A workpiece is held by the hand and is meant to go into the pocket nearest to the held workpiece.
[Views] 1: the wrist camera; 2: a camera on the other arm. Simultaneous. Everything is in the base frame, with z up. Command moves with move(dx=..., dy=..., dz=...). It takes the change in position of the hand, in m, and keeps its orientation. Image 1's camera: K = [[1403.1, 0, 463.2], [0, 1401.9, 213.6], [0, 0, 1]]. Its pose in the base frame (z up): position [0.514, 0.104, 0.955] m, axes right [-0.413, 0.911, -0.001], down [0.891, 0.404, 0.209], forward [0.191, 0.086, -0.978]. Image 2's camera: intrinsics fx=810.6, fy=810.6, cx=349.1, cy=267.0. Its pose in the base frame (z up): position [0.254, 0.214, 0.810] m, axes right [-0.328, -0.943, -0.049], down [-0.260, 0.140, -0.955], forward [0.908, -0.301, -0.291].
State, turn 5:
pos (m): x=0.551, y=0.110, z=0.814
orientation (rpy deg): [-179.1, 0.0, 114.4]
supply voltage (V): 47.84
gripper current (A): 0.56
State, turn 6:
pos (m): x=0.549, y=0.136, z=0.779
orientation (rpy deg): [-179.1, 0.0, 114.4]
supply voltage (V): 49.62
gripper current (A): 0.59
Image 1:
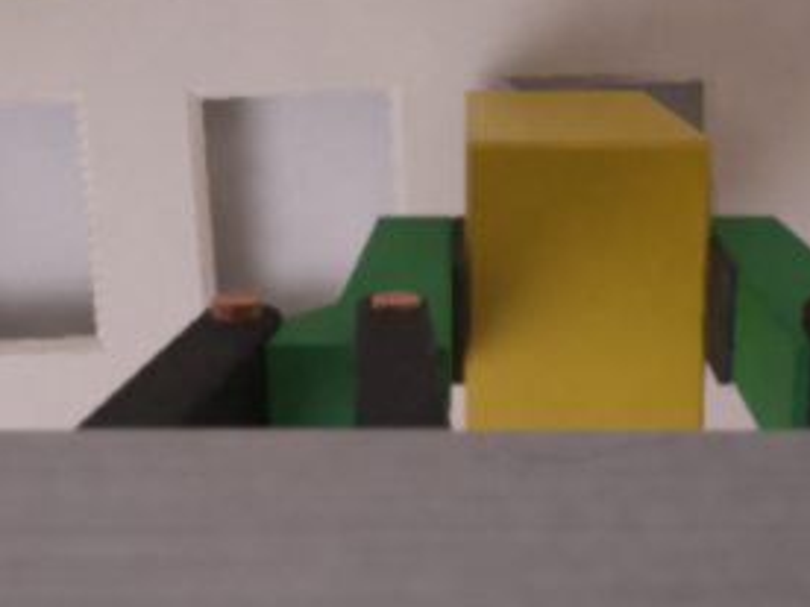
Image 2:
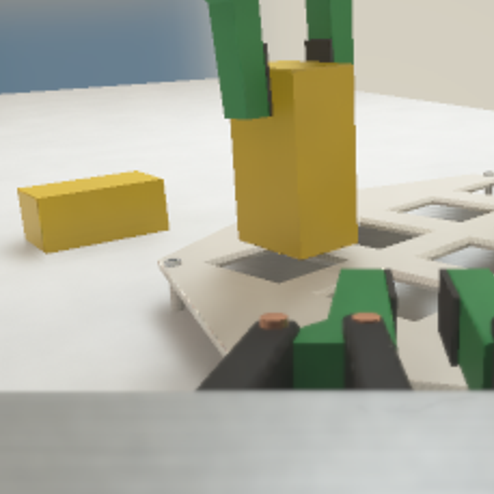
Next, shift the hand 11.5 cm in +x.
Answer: move(dx=0.115, dy=0.000, dz=0.000)
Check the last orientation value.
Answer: [-179.1, 0.0, 114.4]
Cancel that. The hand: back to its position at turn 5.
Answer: move(dx=0.002, dy=-0.026, dz=0.035)
